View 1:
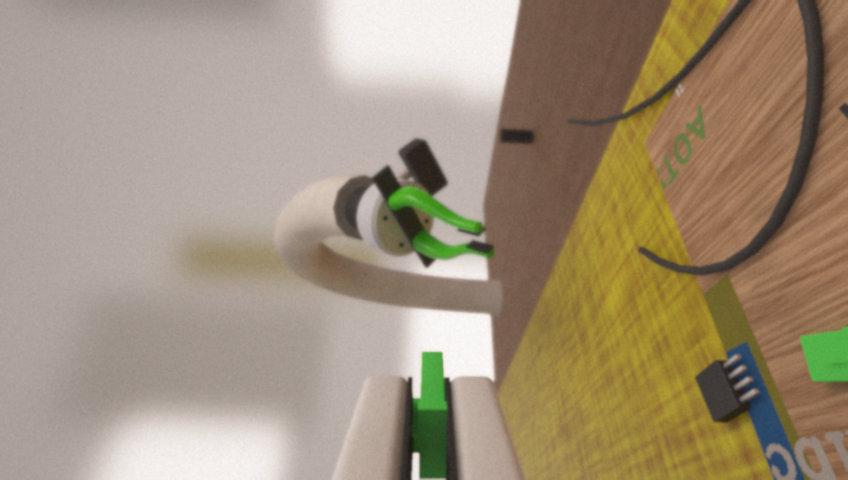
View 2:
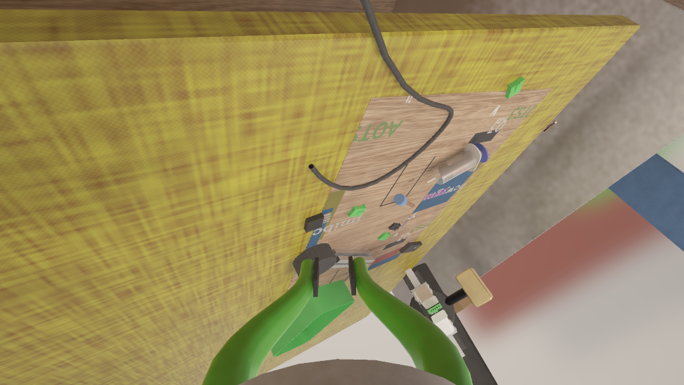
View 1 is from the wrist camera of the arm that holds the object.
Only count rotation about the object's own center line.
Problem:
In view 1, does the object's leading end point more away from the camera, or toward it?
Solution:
away
